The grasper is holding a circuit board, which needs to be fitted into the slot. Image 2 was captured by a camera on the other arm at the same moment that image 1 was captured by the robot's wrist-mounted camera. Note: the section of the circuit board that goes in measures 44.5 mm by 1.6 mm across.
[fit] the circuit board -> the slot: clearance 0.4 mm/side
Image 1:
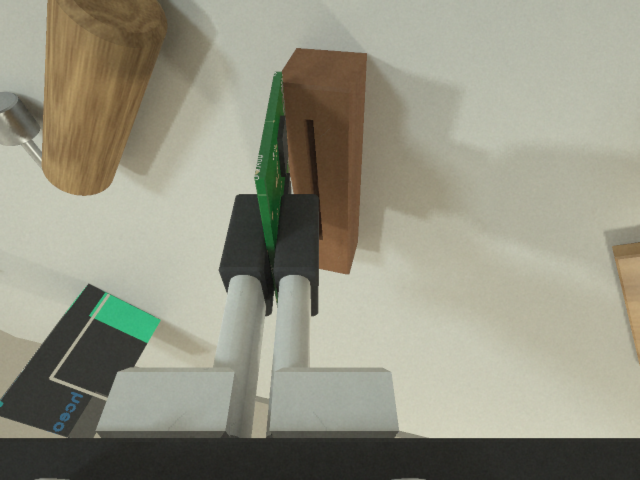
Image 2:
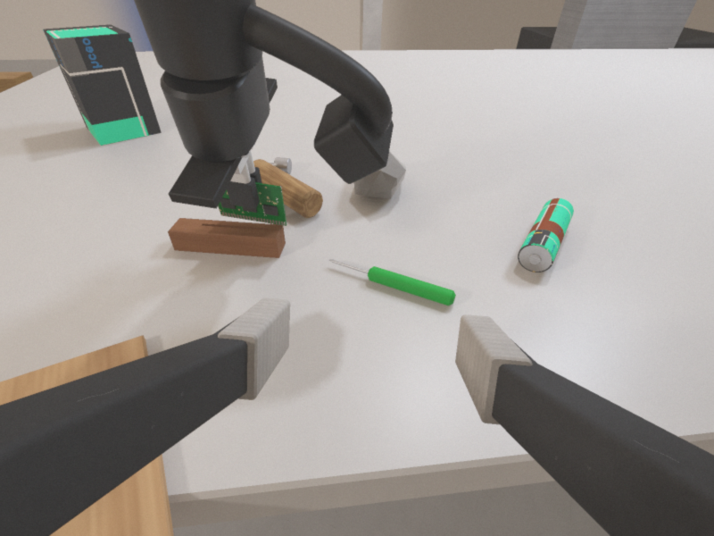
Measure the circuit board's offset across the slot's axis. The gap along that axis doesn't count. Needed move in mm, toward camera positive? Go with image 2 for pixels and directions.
0.9 mm
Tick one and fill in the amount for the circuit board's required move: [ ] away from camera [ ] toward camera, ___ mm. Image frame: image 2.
Toward camera, 0.9 mm
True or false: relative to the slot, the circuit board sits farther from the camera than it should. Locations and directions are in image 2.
True
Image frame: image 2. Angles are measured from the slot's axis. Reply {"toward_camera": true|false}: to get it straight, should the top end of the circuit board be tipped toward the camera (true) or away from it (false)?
{"toward_camera": false}
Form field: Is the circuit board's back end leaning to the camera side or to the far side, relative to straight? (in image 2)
The back end leans 16° to the camera side.
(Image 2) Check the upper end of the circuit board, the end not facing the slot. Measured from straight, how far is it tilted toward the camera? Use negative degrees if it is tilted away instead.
16°
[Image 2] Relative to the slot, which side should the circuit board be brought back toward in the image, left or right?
Left
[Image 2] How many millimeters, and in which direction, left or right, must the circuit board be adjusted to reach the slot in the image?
12.9 mm, left
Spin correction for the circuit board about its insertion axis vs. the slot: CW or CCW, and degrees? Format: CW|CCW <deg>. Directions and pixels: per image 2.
CCW 3
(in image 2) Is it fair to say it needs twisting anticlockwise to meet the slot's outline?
Yes
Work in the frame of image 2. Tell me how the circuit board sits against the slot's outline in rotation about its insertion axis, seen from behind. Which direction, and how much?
Clockwise, 3 degrees
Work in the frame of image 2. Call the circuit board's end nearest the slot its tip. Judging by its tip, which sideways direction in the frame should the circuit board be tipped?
Left
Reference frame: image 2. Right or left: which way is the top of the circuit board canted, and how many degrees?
Left, 3 degrees
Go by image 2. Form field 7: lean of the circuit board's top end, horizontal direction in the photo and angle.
Left, 3°
